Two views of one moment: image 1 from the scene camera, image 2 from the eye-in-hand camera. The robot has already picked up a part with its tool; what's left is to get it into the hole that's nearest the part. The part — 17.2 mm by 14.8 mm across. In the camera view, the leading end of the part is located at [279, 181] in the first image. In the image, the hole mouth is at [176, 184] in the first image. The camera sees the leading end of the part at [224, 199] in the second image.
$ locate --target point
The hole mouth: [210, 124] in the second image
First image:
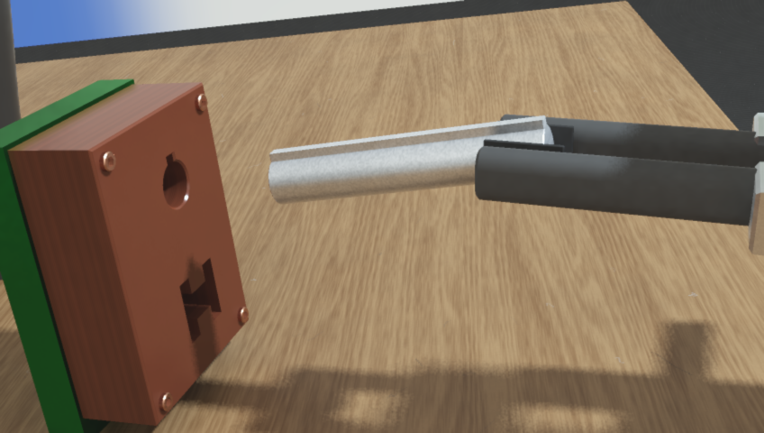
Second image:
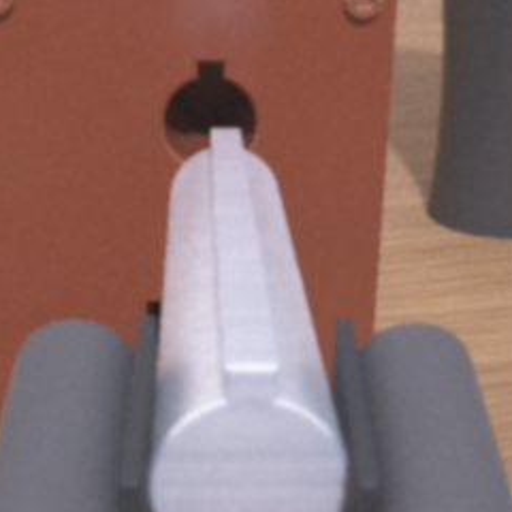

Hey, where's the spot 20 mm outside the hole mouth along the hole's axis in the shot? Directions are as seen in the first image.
[231, 185]

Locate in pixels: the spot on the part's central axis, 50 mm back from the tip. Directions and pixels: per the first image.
[429, 164]

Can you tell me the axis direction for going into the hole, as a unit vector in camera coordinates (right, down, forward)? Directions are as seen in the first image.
[-0.94, -0.02, 0.33]

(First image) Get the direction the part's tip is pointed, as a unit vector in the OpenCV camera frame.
[-0.93, 0.09, 0.37]

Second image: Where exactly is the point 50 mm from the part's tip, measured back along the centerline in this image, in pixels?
[235, 323]

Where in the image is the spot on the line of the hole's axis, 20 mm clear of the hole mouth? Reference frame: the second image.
[210, 165]

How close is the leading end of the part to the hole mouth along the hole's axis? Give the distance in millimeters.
36 mm

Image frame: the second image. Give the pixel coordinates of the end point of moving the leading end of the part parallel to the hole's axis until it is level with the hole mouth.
[221, 120]

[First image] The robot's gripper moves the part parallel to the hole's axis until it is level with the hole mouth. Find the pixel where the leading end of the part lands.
[178, 180]

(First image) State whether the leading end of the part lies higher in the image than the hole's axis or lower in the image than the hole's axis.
Higher

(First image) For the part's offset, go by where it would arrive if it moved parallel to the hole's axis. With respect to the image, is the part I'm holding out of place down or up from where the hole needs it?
up

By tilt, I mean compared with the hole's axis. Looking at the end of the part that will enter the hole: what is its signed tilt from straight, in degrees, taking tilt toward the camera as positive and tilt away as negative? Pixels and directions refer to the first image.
-2°

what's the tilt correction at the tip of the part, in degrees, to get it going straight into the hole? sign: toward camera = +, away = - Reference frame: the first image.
+2°

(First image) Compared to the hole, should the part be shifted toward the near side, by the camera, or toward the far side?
Toward the near side, 1 mm.

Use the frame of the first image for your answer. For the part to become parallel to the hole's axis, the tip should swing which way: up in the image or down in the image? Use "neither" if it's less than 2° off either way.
Up
